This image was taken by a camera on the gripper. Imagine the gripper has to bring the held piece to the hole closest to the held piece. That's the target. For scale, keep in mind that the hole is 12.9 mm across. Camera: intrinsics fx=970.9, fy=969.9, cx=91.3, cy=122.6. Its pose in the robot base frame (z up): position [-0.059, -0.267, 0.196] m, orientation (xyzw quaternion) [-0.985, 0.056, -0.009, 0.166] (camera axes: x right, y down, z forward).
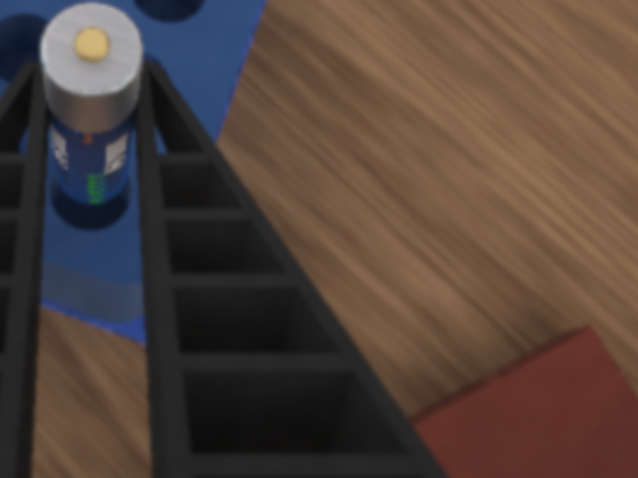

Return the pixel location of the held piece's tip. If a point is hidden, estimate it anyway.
(91, 169)

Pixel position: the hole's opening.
(90, 190)

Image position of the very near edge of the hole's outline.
(90, 231)

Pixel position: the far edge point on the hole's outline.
(90, 151)

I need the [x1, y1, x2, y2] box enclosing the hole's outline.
[49, 151, 131, 231]

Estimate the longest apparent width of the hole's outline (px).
82

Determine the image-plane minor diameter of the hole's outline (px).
79

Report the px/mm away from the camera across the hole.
6.2

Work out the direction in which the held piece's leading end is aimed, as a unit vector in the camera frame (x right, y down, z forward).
[0.00, 0.33, 0.94]

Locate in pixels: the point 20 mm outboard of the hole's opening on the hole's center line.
(90, 152)

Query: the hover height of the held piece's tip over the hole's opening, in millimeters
12.6

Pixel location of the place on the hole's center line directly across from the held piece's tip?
(90, 167)

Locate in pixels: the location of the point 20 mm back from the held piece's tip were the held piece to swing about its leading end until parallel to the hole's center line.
(91, 124)

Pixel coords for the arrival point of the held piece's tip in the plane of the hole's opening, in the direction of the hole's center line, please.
(91, 192)

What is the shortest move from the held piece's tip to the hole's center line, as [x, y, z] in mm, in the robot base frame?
[-0.2, 0.2, 0.0]

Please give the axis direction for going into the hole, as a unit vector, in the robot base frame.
[0.00, 0.00, -1.00]

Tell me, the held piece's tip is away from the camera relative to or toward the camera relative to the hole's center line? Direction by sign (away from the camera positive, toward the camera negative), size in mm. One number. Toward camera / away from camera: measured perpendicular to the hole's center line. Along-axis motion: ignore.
-0.2

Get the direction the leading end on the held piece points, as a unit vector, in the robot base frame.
[0.00, 0.00, -1.00]

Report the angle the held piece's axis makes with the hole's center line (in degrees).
0
